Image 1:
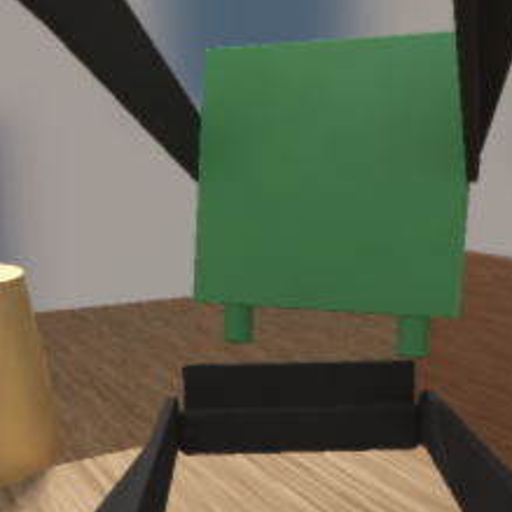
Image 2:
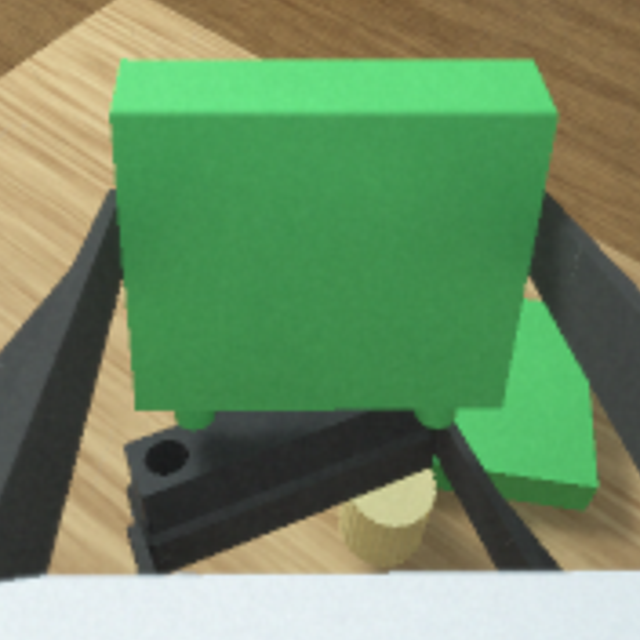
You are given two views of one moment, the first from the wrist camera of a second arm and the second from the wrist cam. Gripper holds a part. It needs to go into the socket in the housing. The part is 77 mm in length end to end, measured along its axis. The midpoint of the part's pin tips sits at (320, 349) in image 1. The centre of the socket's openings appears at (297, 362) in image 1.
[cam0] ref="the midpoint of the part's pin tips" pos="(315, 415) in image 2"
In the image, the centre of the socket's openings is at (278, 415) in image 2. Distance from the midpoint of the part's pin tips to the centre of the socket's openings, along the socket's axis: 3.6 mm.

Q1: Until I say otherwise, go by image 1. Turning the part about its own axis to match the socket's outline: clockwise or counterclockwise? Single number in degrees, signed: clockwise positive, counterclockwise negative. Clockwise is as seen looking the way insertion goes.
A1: -21
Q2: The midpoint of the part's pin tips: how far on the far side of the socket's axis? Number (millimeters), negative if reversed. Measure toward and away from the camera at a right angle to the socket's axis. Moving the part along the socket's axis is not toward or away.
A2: -5.8
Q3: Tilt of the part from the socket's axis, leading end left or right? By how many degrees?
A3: left, 5 deg
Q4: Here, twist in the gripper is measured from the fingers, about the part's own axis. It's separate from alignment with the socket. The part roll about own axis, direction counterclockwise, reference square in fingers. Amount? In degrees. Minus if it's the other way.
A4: 0
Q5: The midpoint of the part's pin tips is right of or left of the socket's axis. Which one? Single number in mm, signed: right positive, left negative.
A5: 6.3
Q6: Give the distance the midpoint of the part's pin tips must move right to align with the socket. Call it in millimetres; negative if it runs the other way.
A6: -6.3
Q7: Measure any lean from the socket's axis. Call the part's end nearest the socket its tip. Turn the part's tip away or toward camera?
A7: toward
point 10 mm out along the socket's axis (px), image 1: (296, 326)
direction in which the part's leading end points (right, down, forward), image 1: [-0.06, 0.99, 0.10]
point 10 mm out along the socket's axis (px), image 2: (273, 380)
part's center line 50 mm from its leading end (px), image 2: (325, 217)
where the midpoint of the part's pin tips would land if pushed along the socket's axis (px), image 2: (316, 427)
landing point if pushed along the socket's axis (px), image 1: (320, 362)
